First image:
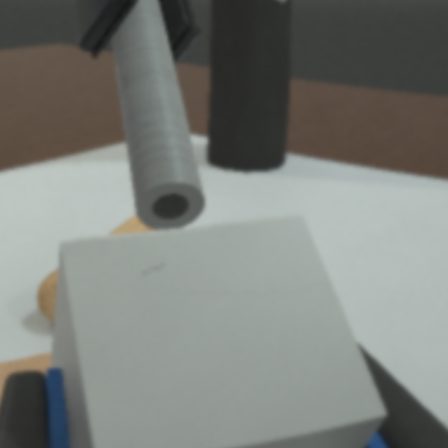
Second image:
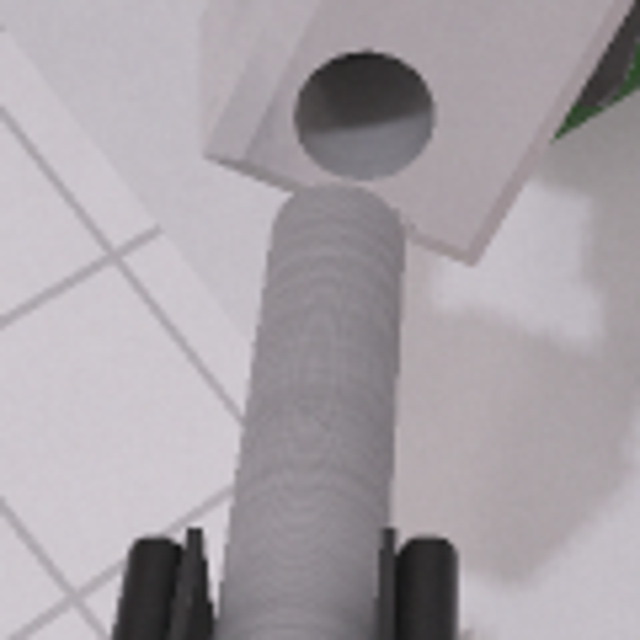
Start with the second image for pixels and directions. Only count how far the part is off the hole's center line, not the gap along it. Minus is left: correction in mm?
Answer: 3.0 mm

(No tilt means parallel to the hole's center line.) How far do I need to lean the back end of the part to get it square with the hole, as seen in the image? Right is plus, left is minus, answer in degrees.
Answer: 6°

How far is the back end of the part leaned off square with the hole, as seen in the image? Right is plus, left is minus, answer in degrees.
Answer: -6°

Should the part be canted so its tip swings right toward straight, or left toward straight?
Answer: Left

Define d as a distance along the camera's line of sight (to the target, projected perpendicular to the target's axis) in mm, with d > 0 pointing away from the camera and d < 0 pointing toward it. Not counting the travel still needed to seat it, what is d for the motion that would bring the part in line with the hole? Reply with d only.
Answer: 1.4

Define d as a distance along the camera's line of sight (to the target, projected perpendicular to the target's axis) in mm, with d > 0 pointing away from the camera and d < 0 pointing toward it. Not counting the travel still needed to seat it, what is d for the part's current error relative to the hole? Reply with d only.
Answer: -1.4
